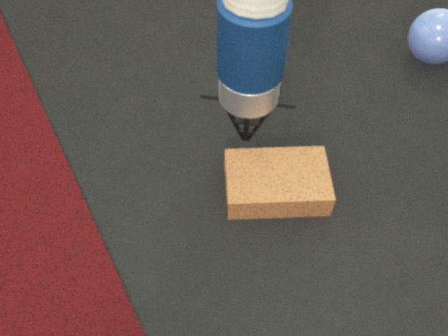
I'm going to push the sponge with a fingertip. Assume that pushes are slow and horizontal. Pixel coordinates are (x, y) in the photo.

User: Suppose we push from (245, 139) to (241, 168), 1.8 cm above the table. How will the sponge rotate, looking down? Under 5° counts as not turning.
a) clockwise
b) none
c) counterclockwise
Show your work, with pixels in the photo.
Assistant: In the photo, it goes mostly down.
The center of mass is at (276, 182).
The push's line passes left of the center of mass.
Pushing down, left of the center of mass, turns it counterclockwise.
Answer: c
